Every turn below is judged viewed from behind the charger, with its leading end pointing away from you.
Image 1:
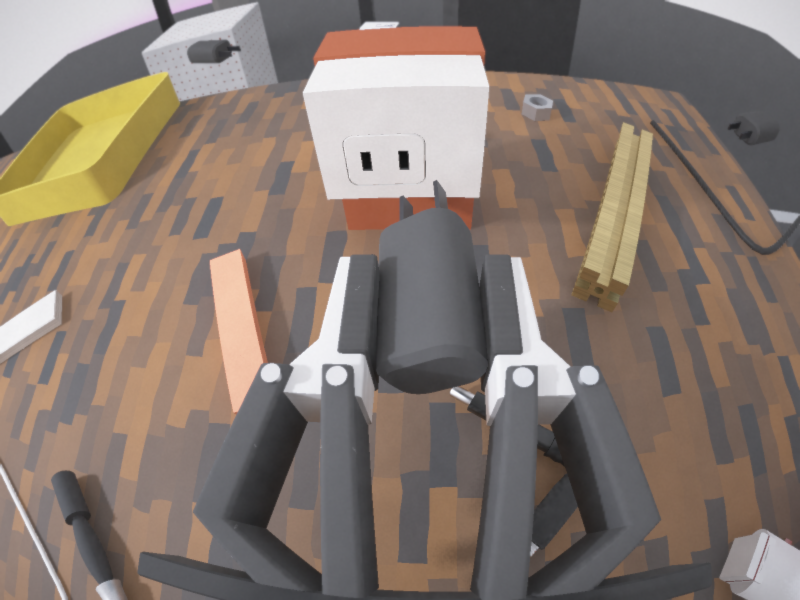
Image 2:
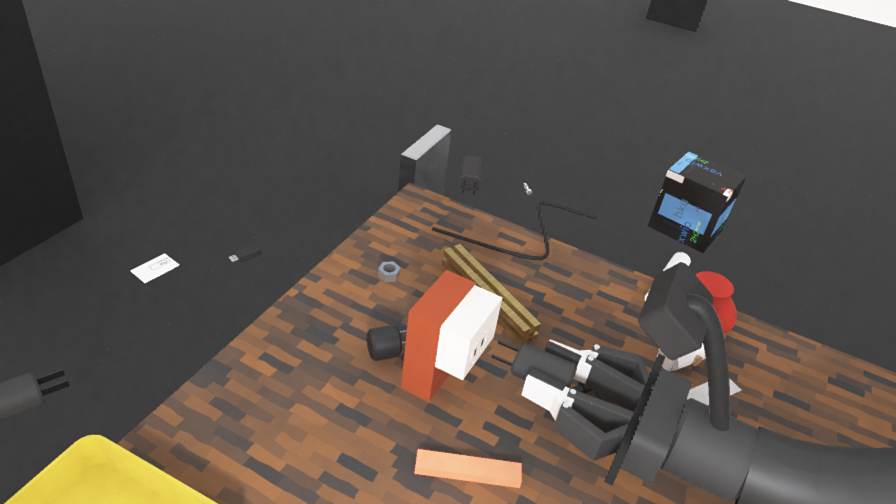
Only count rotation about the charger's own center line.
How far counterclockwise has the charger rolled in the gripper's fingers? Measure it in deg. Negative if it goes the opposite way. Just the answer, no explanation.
29
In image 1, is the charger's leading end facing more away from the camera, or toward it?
Away
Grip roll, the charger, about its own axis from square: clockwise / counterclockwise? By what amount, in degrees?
29° counterclockwise
